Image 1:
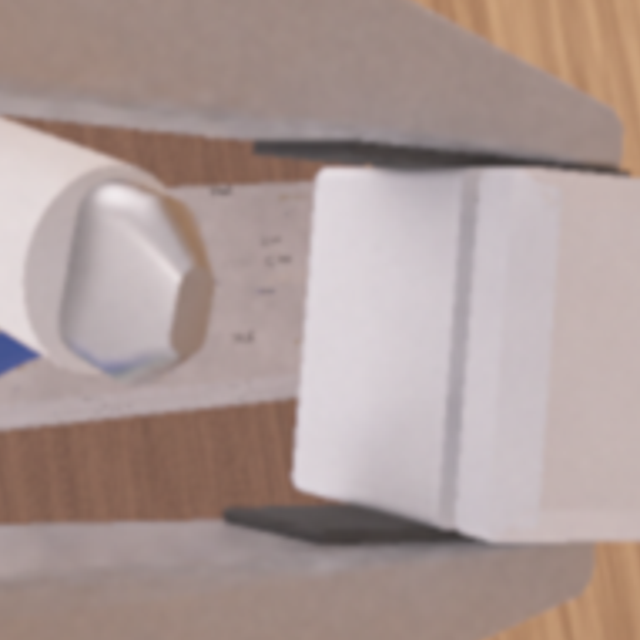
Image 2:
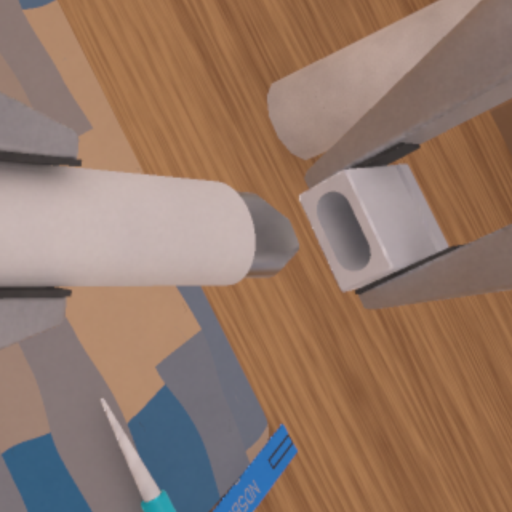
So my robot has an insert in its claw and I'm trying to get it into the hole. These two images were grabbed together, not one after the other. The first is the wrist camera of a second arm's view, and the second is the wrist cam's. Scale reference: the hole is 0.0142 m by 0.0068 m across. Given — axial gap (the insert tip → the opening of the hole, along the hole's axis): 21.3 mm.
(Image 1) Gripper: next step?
Tilt the insert's tail end 8° toward the bottom of the picture, pivoting on its tip. Twist it 3° clockwise, as seen from its tail end. Shift the insert 3 mm to the far side. Then slide it straight in.
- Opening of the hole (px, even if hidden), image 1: (386,331)
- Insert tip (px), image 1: (192,311)
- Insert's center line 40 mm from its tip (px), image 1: (3,219)
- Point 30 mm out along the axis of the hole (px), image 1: (185,306)
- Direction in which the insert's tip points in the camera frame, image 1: [0.57, 0.13, -0.81]
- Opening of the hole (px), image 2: (343,231)
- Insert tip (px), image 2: (288,236)
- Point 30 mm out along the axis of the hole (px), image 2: (239,249)
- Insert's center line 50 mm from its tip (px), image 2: (36,224)
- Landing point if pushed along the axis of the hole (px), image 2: (358,223)
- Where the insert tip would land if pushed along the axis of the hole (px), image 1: (338,330)

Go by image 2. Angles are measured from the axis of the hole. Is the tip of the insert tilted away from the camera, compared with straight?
No

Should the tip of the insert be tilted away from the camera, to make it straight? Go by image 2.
Yes
